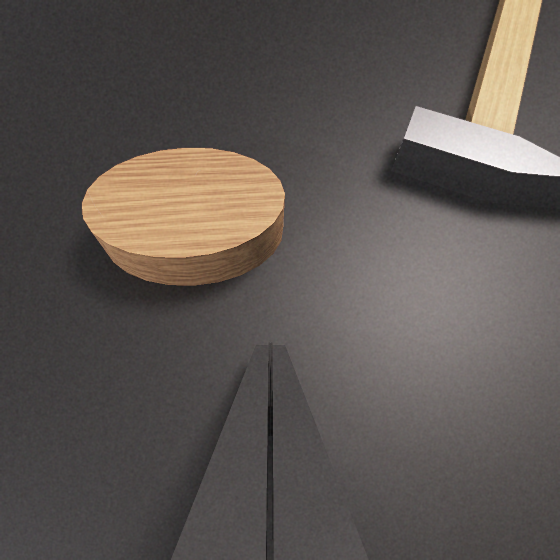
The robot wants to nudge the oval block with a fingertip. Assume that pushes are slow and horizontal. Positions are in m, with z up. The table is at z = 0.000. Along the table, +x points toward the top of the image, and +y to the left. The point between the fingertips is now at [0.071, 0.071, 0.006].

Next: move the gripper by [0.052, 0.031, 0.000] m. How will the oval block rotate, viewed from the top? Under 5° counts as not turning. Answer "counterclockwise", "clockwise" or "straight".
straight

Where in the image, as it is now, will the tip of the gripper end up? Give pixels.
[203, 245]

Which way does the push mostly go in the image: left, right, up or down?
up
